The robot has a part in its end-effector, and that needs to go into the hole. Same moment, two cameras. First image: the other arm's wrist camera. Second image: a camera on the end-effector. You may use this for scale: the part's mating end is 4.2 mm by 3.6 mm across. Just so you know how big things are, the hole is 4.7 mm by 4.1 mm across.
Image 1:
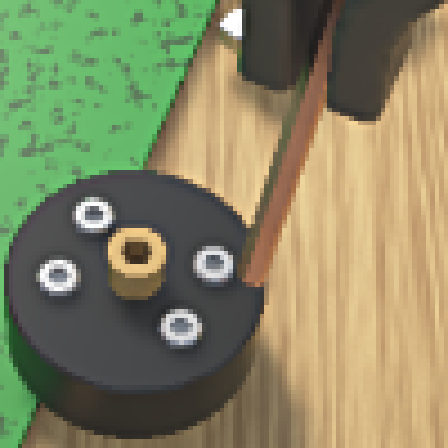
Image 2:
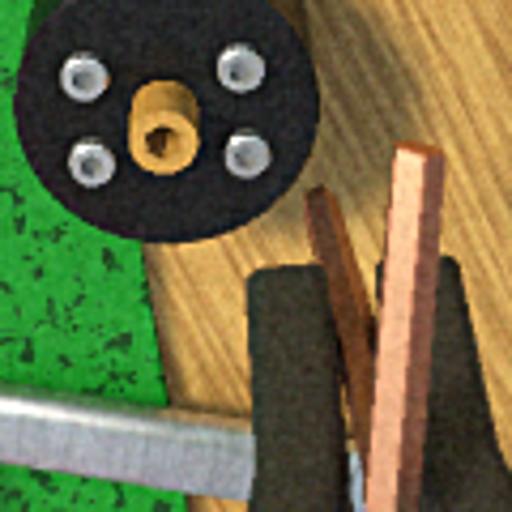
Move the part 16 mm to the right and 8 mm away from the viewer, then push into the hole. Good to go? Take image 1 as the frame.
No. That move goes the wrong way. Swing the part's rear end 8° to the left and 20° toward the viewer, pivoting on its tip. Roll it 11° anticlockwise, as seen from its rear end. Shift the part 16 mm to the left and 8 mm away from the viewer. Then guide it straight in.
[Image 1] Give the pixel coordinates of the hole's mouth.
(136, 251)
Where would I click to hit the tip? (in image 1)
(251, 276)
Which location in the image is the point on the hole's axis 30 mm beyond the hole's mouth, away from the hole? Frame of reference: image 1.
(145, 123)
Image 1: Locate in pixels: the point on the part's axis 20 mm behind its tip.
(290, 156)
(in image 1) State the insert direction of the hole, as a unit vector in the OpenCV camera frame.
[-0.05, 0.50, 0.86]
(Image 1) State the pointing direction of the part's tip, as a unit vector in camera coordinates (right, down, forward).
[-0.22, 0.74, 0.63]
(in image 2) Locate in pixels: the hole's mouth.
(163, 142)
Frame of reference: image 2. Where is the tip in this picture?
(319, 203)
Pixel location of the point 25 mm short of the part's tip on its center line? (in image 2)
(341, 286)
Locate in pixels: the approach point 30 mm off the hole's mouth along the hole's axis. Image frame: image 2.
(156, 343)
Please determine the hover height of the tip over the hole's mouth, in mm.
9
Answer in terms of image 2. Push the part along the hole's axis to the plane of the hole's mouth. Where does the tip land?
(312, 151)
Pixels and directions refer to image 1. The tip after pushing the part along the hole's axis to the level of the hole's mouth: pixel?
(245, 311)
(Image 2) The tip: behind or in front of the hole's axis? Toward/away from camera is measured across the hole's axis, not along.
Behind
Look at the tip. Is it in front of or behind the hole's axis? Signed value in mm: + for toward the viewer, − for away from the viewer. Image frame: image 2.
-2
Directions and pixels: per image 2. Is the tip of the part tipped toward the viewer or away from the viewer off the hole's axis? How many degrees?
21° away
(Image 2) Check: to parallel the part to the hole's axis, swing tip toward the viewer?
Yes
